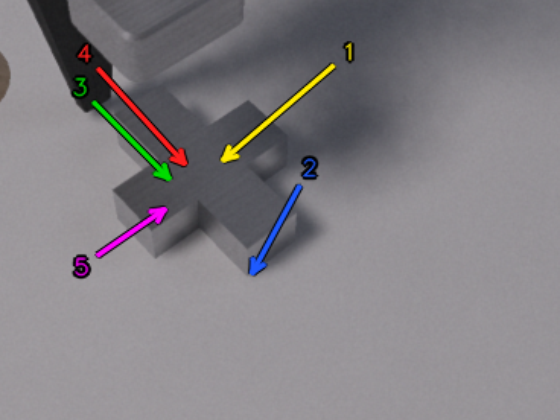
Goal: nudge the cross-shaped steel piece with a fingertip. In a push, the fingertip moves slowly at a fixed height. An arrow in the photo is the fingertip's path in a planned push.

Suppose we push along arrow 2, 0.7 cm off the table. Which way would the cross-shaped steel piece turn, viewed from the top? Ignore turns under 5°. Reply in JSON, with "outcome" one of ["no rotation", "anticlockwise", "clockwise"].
{"outcome": "clockwise"}
